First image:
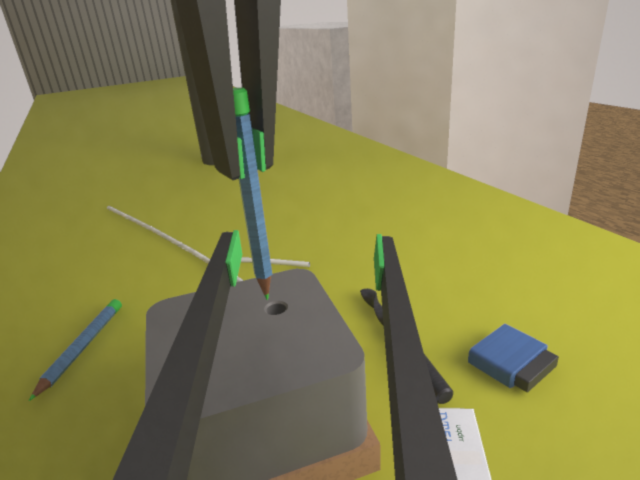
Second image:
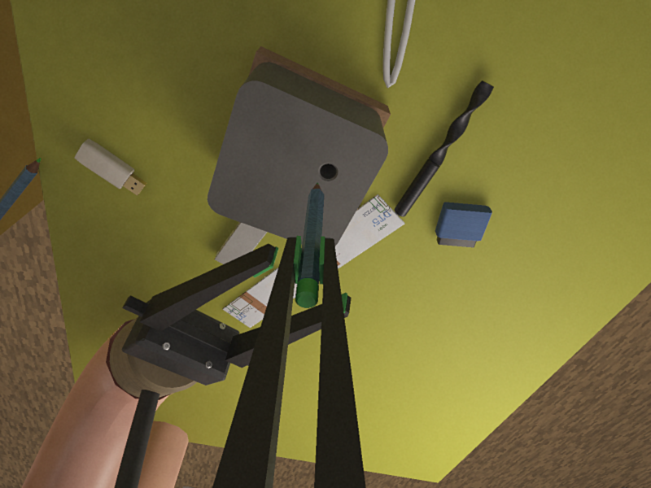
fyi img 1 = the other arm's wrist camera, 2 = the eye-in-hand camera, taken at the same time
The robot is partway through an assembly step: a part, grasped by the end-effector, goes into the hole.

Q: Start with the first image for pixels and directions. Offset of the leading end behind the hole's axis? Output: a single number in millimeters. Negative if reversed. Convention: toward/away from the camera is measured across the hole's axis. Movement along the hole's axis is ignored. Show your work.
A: The first image: leading end at (267, 299), hole at (276, 307)
The second image: leading end at (317, 183), hole at (328, 172)
Let g be the gap along the axis, d the offset away from the first image's camera, and s the offset to the right in the first image
s ≈ -3.5 mm
In the first image it looks 4.4 mm out along the axis: 0.82 g + 0.57 d + 0.01 s = 4.4
In the second image it looks 6.2 mm out along the axis: 0.44 g - 0.78 d + 0.45 s = 6.2
Solving: g = 8.9 mm, d = -5.0 mm
So: -5.0

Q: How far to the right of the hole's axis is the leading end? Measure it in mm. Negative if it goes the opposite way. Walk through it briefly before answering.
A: Leading end at (267, 299), hole at (276, 307)
Gap along the axis ≈ 8.9 mm
Pushed straight in, it lands at (269, 315)
Its miss has a component of 7.6 px to the left
Scale that way ≈ 2.15 px/mm
Offset = 7.6 / 2.15 = 3.5 mm
So: -3.5

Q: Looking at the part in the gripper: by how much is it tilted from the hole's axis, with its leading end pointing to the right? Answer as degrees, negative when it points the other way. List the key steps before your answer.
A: Leading end at (267, 299)
50 mm back along its center line: (251, 197)
If it were straight, that would be at (251, 197)
The difference has a component of 0.0 px to the left
At about 2.5 px/mm, that's 0.0 / 2.5 = 0.0 mm
Its back end leans asin(0.0 / 50) = 0° that way
So: 0
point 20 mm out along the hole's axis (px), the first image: (270, 271)
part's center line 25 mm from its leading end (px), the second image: (315, 206)
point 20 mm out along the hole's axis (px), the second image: (327, 189)
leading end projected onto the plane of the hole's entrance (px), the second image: (318, 175)
